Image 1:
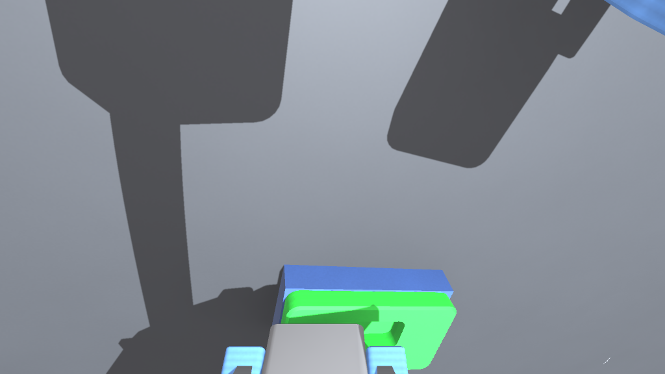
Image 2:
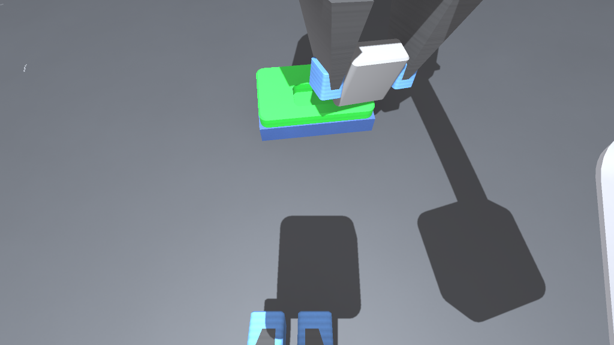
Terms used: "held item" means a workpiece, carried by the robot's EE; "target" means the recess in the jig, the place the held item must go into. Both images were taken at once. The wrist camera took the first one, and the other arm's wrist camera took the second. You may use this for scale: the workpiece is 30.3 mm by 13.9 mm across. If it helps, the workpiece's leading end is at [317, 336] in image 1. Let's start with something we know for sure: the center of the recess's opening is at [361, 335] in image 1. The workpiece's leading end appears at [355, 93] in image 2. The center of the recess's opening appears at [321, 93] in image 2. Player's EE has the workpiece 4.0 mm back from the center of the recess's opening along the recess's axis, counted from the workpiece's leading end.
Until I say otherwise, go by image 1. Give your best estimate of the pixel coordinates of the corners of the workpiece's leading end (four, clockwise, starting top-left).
[273, 323], [360, 323], [359, 348], [276, 348]
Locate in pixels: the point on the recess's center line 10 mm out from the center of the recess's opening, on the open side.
[368, 361]
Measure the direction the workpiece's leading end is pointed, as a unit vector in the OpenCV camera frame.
[0.00, -0.47, 0.88]
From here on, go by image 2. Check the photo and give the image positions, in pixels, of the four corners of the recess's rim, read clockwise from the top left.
[292, 85], [346, 80], [351, 101], [294, 106]
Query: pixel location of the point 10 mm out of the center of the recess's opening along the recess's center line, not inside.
[322, 81]
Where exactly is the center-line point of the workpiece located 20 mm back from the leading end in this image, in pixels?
[369, 66]
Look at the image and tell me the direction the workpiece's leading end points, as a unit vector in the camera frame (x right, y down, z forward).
[-0.19, 0.42, 0.89]
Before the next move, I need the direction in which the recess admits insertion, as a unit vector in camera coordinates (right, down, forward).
[-0.01, 0.41, 0.91]
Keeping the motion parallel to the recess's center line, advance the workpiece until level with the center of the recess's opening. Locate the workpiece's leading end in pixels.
[354, 98]
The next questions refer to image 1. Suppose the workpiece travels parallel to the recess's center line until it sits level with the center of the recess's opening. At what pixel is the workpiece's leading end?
[315, 326]
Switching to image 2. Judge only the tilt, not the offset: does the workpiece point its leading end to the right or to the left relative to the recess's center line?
Left
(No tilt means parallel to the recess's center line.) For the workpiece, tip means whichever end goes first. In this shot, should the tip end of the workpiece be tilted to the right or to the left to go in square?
It should be tilted to the right.
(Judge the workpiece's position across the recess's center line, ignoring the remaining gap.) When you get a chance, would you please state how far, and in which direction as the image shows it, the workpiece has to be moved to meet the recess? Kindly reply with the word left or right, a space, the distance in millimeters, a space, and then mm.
left 18.9 mm
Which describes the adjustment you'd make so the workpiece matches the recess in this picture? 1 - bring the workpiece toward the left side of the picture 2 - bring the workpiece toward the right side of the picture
1
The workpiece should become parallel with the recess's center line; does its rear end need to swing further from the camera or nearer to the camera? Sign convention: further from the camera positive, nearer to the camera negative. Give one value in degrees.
-3
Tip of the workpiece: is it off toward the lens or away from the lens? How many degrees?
Toward the lens, 3°
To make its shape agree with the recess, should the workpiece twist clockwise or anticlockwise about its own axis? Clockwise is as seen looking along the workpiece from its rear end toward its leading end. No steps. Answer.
Clockwise
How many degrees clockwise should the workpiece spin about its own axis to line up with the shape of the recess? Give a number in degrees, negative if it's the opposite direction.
+12
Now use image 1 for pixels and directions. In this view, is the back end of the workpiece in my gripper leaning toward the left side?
Yes
